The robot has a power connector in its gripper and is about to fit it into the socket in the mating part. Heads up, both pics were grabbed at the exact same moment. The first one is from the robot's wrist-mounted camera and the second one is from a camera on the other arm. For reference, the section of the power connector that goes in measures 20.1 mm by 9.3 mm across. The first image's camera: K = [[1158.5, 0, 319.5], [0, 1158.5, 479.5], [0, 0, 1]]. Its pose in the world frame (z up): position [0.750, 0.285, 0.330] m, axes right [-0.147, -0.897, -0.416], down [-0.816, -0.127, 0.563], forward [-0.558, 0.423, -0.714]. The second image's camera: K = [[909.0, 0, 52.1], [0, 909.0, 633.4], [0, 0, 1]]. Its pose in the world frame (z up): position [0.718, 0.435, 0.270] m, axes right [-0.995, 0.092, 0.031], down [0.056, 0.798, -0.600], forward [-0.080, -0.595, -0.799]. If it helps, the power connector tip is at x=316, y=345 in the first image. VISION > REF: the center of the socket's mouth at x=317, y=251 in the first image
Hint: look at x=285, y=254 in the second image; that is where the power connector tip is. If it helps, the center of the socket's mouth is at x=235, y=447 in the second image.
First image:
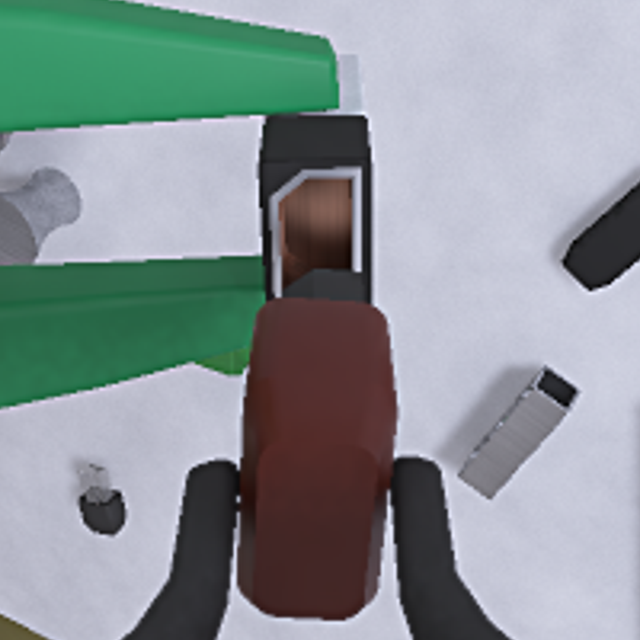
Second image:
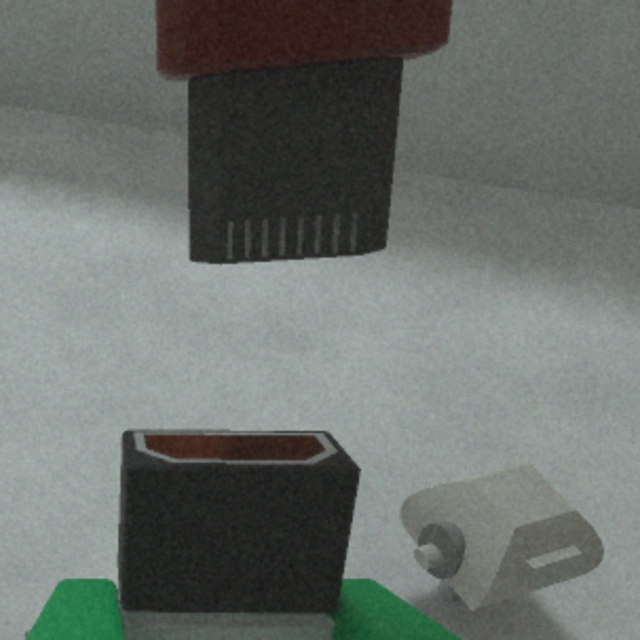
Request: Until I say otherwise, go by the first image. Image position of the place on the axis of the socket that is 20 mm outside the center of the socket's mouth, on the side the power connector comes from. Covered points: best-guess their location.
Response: x=316, y=318

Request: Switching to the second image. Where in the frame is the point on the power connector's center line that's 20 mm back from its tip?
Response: x=295, y=29

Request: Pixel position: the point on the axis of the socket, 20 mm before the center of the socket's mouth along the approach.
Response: x=252, y=263

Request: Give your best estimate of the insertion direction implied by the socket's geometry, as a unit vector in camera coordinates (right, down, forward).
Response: [0.00, 0.88, 0.48]

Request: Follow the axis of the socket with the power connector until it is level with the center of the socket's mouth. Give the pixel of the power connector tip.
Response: x=263, y=447

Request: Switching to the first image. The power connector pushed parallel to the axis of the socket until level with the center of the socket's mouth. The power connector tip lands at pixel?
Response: x=317, y=273

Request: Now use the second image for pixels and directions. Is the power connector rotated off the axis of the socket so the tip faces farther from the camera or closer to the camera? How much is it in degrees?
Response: farther, 1°

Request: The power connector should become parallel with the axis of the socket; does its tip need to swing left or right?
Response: left

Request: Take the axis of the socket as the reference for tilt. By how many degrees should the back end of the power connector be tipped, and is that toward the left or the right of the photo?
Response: 4°, toward the right.

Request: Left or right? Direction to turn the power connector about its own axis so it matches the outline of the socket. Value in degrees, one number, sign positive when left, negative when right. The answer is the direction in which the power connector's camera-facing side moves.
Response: -5
